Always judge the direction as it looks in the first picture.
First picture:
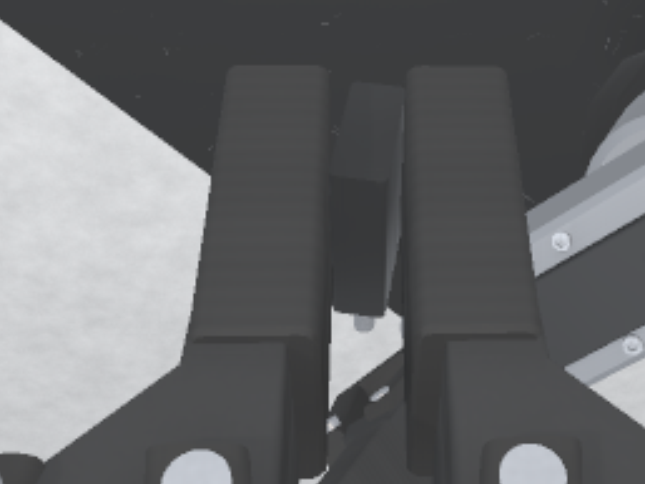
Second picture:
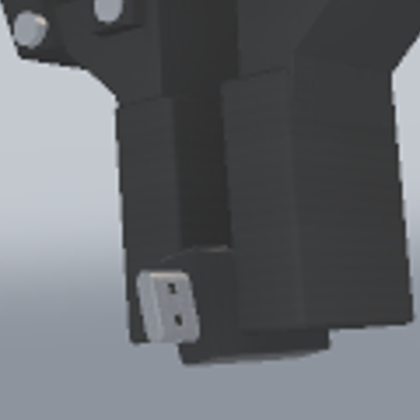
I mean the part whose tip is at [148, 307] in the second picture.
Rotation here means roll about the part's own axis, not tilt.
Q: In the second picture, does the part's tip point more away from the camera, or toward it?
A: Toward
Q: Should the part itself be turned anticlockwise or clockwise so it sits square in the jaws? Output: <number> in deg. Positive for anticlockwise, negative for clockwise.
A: 10
